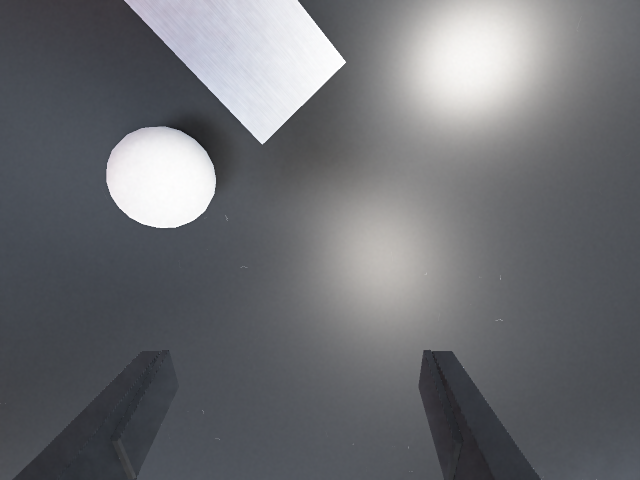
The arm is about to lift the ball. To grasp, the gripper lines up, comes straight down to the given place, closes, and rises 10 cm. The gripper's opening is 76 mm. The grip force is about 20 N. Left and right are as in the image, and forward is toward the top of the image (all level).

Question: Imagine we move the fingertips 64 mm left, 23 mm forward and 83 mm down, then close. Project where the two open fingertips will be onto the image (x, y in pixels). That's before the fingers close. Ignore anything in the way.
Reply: (103, 202) and (255, 200)

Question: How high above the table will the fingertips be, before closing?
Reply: 14 mm

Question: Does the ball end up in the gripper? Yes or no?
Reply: Yes

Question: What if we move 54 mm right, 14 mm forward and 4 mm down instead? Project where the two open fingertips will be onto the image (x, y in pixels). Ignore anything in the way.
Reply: (350, 326) and (609, 325)

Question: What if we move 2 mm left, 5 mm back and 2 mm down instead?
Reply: (173, 372) and (410, 372)
